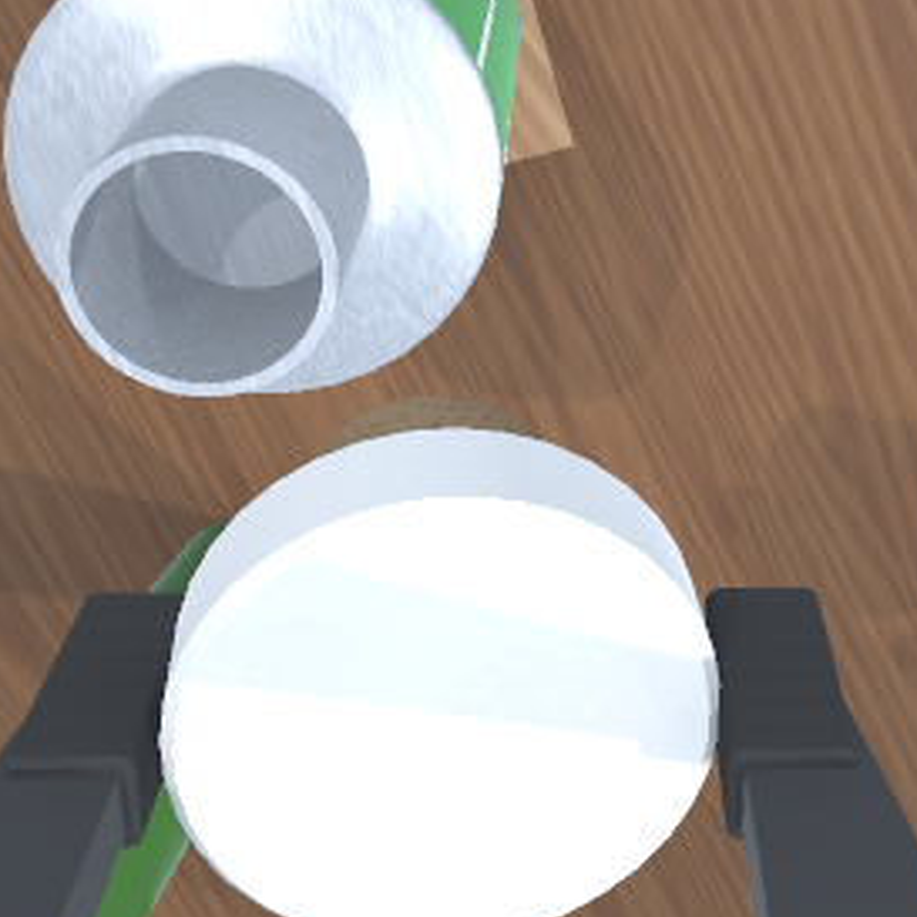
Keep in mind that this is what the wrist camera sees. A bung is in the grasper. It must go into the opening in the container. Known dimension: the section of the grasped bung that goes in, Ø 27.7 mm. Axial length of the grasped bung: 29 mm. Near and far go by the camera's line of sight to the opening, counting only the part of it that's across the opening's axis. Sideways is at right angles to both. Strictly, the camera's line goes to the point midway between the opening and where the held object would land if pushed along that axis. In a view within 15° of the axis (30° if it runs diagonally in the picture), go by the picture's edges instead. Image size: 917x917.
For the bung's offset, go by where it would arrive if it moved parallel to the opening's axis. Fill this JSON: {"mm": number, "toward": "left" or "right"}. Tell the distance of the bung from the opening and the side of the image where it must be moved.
{"mm": 29, "toward": "left"}
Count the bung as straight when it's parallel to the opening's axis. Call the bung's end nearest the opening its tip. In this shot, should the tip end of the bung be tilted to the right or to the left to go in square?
It should be tilted to the right.
